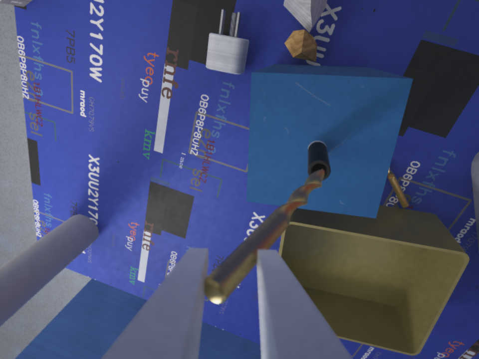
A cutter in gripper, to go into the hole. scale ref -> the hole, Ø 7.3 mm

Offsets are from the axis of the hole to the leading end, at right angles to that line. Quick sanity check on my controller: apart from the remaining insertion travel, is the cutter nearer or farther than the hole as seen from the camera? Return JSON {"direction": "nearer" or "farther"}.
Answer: {"direction": "nearer"}
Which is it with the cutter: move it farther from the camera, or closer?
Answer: Move it farther from the camera, 1.2 mm.
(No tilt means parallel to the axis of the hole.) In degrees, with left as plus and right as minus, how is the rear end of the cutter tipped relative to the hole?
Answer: +20°
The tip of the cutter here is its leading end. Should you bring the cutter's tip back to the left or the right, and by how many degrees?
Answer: The left, 20°
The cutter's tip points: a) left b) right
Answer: b
